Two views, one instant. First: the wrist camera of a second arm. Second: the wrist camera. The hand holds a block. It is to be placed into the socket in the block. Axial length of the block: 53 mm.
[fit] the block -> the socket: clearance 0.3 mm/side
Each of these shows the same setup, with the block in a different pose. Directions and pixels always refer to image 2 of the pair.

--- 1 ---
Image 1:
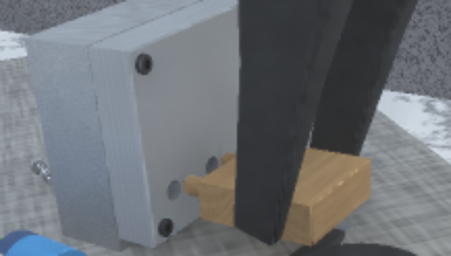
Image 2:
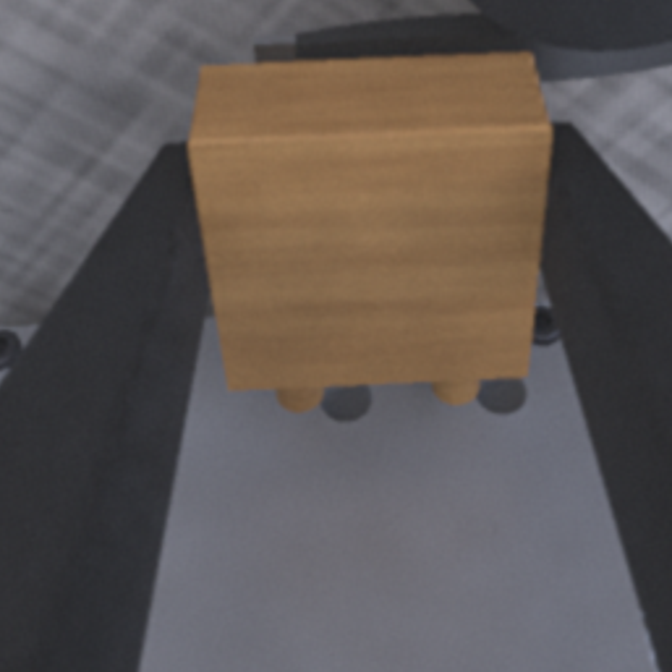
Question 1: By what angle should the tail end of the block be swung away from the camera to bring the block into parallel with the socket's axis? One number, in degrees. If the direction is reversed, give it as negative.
0.0
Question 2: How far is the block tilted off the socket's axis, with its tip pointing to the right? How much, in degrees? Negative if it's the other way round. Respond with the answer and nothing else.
0.0
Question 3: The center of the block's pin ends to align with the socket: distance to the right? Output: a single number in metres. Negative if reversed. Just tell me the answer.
0.0064
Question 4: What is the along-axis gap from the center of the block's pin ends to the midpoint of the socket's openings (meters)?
0.0012 m

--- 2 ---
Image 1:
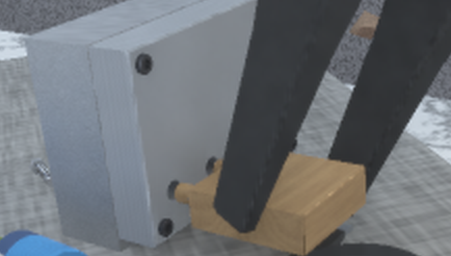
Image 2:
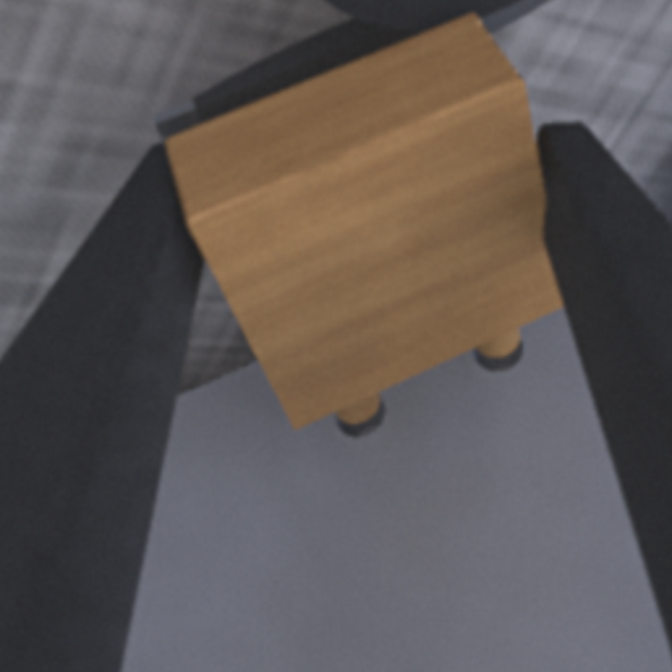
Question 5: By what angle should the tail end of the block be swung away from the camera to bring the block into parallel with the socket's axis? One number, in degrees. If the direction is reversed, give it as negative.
0.0
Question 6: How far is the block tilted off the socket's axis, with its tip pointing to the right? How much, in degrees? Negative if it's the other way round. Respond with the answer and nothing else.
-0.1
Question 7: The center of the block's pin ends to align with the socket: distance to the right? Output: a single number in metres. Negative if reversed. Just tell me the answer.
-0.0002
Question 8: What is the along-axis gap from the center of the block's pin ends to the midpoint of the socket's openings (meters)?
0.0026 m

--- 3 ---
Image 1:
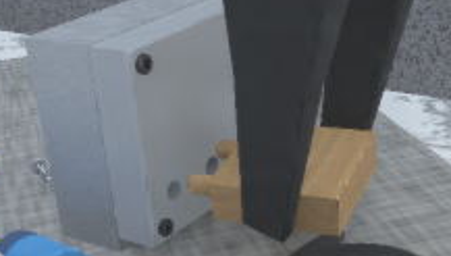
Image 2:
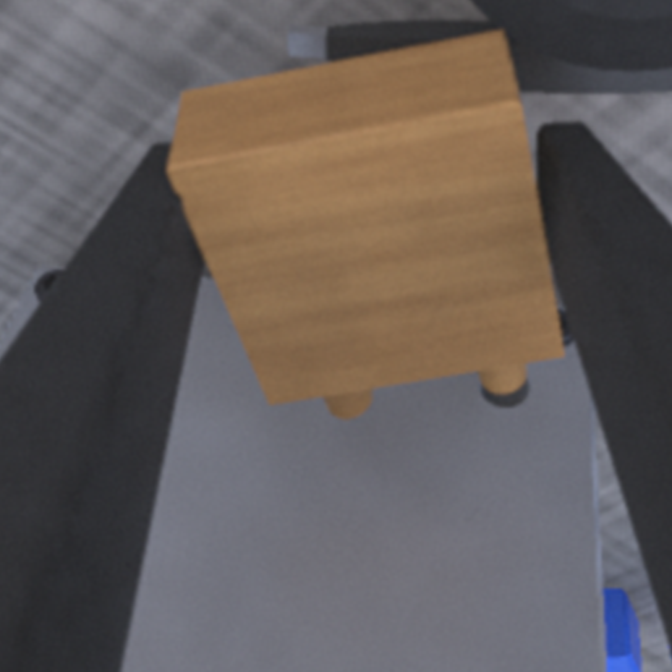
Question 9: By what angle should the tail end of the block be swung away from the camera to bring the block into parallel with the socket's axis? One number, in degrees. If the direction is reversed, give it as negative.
-0.8
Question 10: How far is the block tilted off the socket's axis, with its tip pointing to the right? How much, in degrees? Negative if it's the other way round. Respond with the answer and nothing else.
9.9
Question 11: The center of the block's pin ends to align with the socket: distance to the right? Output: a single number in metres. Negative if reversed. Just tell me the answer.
0.0005
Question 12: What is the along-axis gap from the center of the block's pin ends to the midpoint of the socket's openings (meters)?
0.0062 m

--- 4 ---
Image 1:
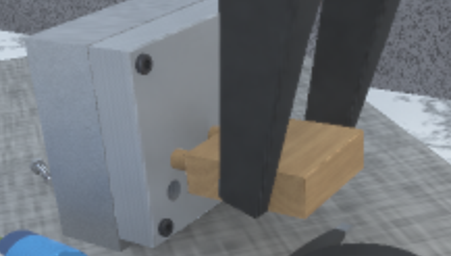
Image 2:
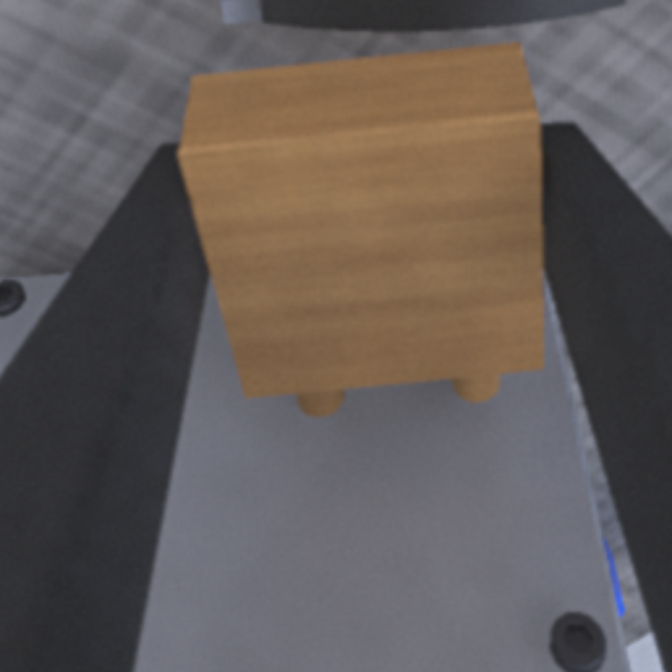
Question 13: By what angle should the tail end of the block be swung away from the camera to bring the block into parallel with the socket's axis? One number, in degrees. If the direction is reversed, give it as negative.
-0.8
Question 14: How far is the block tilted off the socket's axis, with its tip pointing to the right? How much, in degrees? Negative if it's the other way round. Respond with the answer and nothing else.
1.9
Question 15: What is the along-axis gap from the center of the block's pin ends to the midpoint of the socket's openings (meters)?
0.0015 m

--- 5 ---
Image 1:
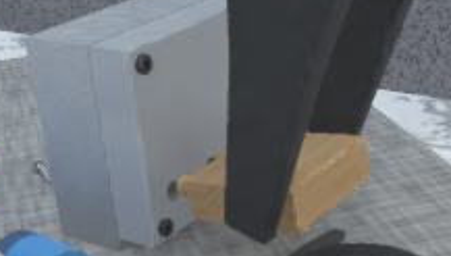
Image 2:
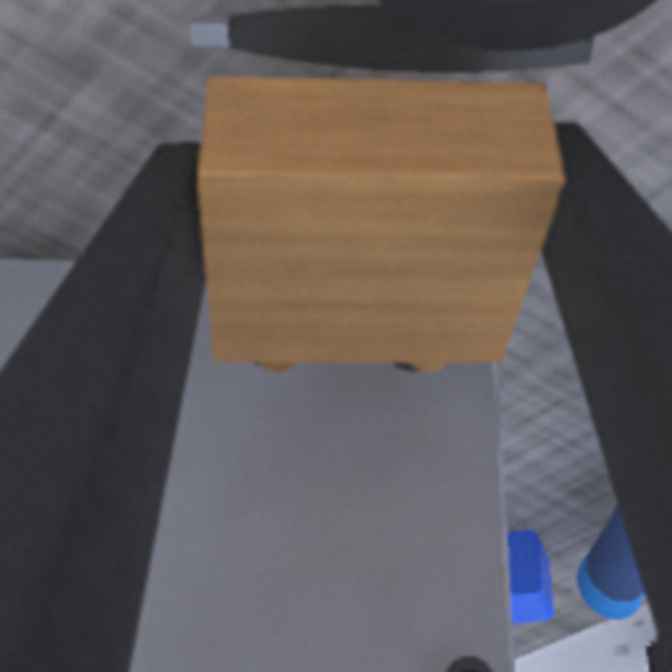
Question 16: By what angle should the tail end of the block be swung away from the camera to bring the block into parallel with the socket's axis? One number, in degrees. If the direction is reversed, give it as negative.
8.2
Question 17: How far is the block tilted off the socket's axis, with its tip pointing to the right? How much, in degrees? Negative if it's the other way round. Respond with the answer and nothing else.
-4.3
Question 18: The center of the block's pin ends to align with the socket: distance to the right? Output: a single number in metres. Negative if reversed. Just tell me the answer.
-0.0018
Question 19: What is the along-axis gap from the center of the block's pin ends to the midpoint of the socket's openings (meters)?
0.0066 m
